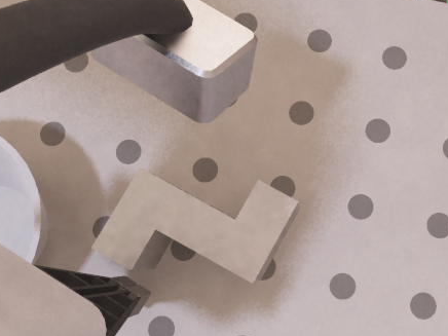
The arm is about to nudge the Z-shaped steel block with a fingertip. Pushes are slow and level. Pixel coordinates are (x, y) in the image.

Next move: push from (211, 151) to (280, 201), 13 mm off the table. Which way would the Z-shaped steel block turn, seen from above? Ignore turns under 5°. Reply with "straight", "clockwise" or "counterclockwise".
clockwise
